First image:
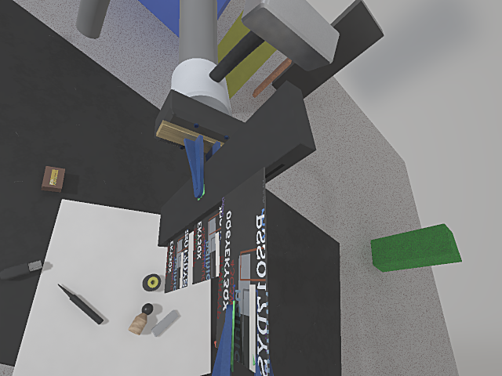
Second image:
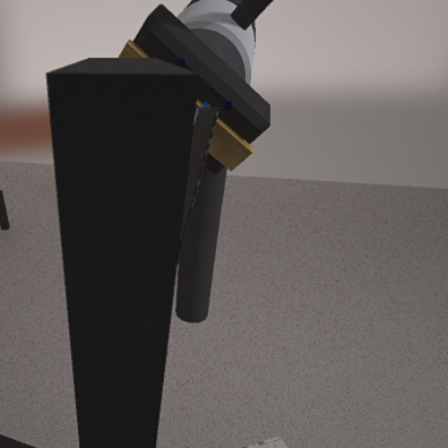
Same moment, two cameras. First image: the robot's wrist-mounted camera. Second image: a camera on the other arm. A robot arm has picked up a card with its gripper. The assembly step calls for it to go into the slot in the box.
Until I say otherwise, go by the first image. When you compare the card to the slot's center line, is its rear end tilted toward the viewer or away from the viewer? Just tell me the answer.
away
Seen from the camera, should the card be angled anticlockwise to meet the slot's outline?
No
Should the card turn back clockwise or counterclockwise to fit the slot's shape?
clockwise
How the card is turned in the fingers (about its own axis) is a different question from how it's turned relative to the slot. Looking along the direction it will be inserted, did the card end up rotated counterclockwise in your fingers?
No
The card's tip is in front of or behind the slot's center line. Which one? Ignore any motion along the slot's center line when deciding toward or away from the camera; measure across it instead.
in front
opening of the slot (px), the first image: x=255, y=184
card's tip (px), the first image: x=240, y=184
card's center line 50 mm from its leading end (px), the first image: x=238, y=276
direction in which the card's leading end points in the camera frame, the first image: [0.00, -0.94, 0.35]
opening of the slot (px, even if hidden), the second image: x=119, y=260
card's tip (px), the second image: x=190, y=210
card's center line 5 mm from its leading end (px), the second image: x=187, y=205
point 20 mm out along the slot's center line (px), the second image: x=119, y=228
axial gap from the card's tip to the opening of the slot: 10.8 mm
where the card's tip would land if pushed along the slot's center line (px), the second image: x=197, y=226
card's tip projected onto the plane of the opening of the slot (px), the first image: x=239, y=169
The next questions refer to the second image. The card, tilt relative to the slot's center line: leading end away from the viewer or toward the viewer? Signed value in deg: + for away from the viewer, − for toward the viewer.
-8.1
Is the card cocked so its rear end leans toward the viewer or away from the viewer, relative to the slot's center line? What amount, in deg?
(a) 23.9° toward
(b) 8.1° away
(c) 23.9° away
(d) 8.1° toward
b
